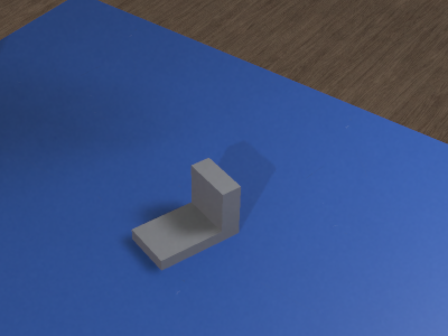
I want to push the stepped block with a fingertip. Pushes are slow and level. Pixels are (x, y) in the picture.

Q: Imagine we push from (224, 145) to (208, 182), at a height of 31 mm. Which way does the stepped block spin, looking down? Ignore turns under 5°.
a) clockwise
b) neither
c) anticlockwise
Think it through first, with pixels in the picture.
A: In the picture, it goes mostly down.
The center of mass is at (199, 214). Projected to the push's height, it's at (199, 204).
The push's line passes through the center of mass.
Pushing down, through the center of mass, slides it with almost no turn.
Answer: b
